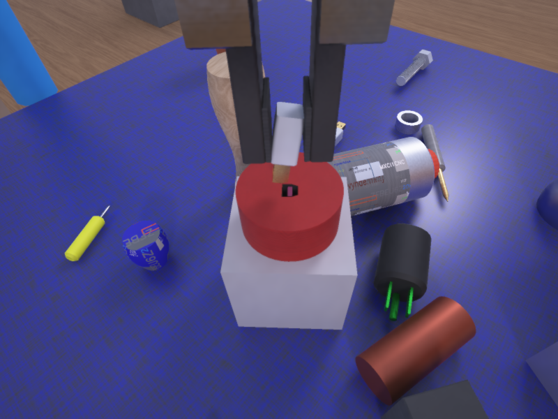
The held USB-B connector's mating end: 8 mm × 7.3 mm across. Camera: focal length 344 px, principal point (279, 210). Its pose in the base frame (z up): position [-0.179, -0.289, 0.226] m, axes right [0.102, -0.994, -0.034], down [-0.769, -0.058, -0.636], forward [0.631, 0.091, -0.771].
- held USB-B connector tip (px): (280, 178)
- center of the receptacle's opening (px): (289, 190)
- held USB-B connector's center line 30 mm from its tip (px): (288, 119)
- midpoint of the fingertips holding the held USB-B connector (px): (287, 145)
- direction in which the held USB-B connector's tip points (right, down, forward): [-0.12, 0.76, 0.64]
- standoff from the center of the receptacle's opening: 8.8 mm
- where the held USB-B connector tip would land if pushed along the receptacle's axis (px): (280, 191)

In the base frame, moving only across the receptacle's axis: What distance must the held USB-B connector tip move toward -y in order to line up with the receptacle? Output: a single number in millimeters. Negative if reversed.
4.5

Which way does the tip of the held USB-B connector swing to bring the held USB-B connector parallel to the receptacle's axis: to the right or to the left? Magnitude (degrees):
right, 9.0°

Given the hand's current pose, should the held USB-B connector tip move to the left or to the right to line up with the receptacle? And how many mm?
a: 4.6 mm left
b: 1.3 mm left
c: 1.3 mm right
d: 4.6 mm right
d

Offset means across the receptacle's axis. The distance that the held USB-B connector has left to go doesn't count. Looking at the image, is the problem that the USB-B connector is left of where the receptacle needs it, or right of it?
It's left of it.

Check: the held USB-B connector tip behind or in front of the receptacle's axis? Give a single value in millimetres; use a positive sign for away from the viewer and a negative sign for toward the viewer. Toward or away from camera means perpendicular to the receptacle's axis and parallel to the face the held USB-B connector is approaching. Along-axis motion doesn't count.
-0.3

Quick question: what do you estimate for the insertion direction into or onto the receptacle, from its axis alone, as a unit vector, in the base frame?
[0.00, 0.00, -1.00]

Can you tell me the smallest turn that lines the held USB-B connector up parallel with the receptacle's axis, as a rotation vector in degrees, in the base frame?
[-8, -11, 0]

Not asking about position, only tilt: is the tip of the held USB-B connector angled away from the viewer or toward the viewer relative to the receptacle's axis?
toward

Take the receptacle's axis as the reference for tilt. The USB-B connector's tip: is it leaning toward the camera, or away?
toward
